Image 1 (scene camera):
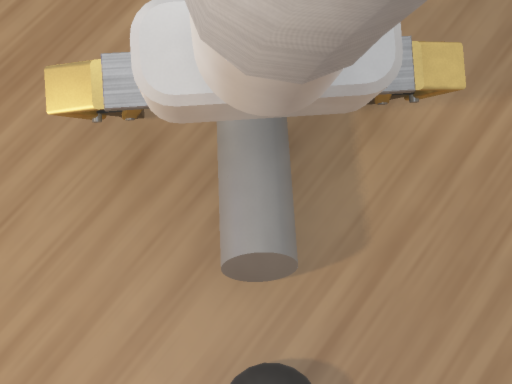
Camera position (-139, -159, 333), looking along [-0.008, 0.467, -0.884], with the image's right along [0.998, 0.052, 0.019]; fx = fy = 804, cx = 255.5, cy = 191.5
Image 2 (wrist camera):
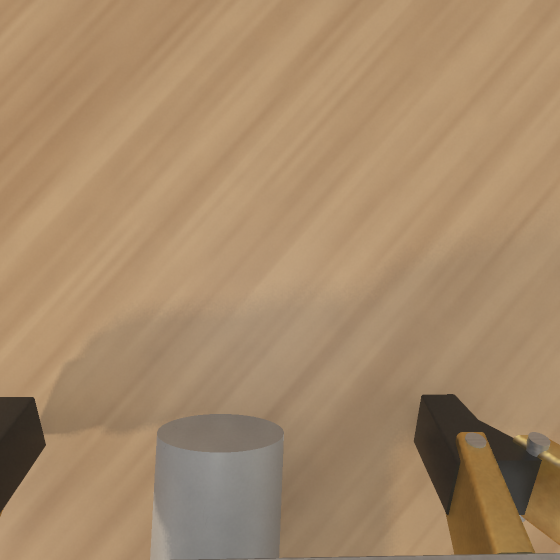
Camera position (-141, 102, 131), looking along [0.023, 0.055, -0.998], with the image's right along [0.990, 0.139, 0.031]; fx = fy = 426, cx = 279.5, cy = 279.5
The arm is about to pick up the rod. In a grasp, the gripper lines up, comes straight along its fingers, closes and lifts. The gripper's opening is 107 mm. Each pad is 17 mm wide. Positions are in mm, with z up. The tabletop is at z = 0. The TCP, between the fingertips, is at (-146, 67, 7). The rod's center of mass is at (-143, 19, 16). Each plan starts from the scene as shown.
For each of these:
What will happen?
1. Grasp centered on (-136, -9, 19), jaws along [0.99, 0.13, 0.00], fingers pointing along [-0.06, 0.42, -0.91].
It's held firmly, and lifts cleanly.
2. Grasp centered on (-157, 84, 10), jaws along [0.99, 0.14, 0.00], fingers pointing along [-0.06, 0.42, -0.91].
It slips out as the fingers close.
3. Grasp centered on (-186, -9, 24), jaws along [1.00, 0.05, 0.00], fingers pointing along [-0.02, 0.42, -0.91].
A finger hits the rod on the way in.
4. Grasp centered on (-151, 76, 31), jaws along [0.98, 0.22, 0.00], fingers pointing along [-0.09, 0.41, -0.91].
It slips out as the fingers close.
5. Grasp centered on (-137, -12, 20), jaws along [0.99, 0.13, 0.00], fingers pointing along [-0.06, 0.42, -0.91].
It's held firmly, and lifts cleanly.
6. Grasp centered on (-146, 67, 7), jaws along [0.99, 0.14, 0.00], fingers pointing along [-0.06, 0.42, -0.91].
It's held firmly, and lifts cleanly.
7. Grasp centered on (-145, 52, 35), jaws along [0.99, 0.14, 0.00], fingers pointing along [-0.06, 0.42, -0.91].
It slips out as the fingers close.
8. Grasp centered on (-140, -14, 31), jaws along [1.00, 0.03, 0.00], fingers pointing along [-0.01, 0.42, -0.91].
It slips out of the fingers as they lift.
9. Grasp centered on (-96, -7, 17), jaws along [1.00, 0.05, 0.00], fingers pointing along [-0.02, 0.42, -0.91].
A finger hits the rod on the way in.
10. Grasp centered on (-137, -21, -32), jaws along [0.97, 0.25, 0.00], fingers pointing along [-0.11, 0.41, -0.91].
A finger hits the table on the way in.
